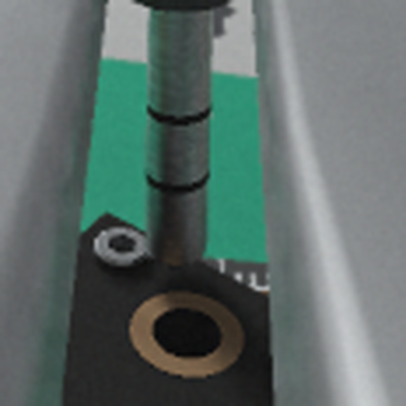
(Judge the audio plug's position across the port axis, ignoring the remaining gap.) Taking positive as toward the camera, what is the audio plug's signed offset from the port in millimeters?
-7.7 mm

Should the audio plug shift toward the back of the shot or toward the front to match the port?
Toward the front

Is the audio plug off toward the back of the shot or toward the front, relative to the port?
Toward the back

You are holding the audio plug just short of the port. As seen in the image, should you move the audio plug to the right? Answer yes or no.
Yes

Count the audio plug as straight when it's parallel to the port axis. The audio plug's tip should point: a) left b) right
a

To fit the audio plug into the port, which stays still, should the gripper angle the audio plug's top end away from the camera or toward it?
Angle the top end 4.3 degrees toward the camera.

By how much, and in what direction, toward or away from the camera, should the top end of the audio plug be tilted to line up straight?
4.3° toward the camera

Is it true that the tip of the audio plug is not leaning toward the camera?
No
